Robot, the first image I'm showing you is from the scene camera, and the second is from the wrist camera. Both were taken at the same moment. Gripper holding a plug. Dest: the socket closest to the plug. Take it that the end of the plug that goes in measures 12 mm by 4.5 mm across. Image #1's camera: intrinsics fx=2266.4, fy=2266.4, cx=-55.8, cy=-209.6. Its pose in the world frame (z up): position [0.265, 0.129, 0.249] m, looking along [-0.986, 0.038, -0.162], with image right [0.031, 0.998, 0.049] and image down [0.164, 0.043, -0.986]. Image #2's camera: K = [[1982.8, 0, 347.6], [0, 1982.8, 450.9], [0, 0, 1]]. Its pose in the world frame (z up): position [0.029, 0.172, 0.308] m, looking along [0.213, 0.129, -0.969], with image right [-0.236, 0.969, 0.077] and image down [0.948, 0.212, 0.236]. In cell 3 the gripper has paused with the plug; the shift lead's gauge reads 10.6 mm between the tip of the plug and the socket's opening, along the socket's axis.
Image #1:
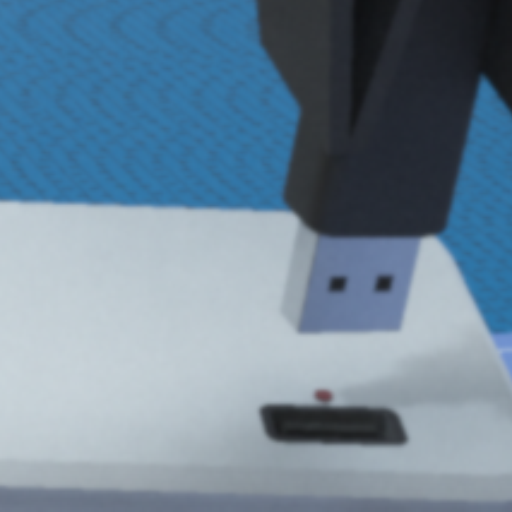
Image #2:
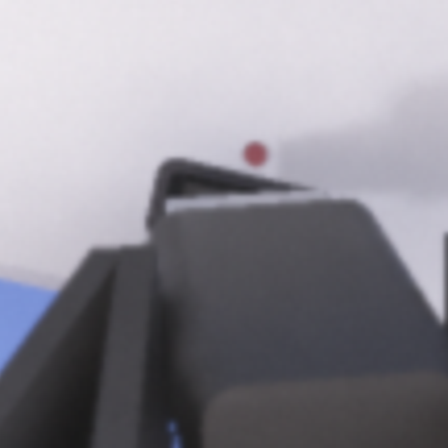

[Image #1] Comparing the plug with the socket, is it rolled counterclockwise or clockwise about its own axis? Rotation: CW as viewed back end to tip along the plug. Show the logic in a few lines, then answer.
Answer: Across its tip, its midline runs from (287, 323) to (391, 321)
Matched to the socket, that would run from (282, 315) to (396, 329)
So it's rolled about 16° counterclockwise
Answer: counterclockwise

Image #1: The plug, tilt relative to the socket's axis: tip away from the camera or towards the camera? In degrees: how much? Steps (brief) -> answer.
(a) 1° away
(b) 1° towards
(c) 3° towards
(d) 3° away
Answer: If it were straight, the plug would be seen about 61° from end-on
It's seen about 64° from end-on
Its back end leans 64 - 61 = 3° away from the camera, so its tip points towards the camera
Answer: c

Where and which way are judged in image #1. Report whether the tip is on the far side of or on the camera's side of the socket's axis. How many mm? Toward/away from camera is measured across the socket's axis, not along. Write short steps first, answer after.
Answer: Image #1: tip at (339, 322), socket at (333, 424)
Image #2: tip at (247, 223), socket at (240, 217)
Let g be the gap along the axis, d the offset away from image #1's camera, and s the offset to the right in image #1
s ≈ -0.5 mm
In image #1 it looks 10.2 mm out along the axis: 0.86 g + 0.51 d = 10.2
In image #2 it looks 0.5 mm out along the axis: 0.24 g - 0.87 d + 0.43 s = 0.5
Solving: g = 10.6 mm, d = 2.1 mm
Answer: 2.1 mm to the far side

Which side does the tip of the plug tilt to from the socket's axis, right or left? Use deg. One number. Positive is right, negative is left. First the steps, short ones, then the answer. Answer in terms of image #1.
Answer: Tip at (339, 322)
20 mm back along its center line: (378, 145)
If it were straight, that would be at (359, 144)
The difference has a component of 18.7 px right
At about 10.18 px/mm, that's 18.7 / 10.18 = 1.8 mm
Its back end leans asin(1.8 / 20) = 5° that way, so its tip points left
Answer: -5
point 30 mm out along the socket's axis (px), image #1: (363, 159)
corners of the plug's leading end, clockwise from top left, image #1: (278, 312), (380, 310), (401, 332), (297, 335)
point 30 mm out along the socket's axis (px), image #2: (239, 326)
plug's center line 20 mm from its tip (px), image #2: (277, 299)
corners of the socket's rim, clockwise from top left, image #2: (171, 169), (323, 205), (308, 263), (157, 228)
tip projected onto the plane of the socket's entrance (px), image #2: (247, 191)
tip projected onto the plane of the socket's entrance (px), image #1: (329, 413)

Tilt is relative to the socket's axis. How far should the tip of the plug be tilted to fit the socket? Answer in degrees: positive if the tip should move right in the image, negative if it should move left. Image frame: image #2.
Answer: +6°
